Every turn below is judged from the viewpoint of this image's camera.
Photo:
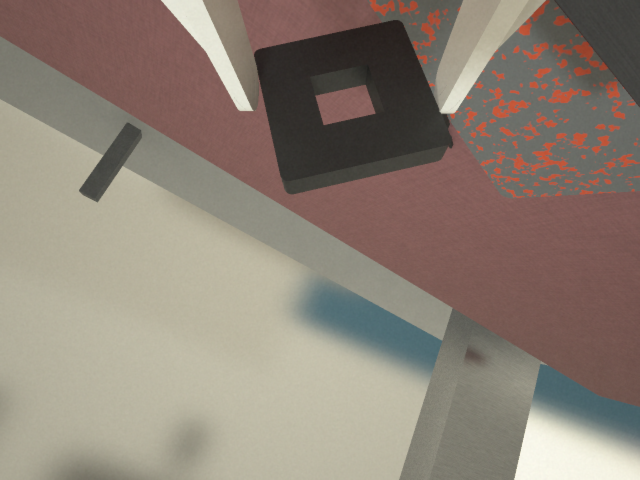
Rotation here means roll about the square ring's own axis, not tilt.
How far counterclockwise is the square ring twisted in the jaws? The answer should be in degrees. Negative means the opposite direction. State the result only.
+16.0
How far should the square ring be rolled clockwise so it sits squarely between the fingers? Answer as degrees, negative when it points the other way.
+16.0
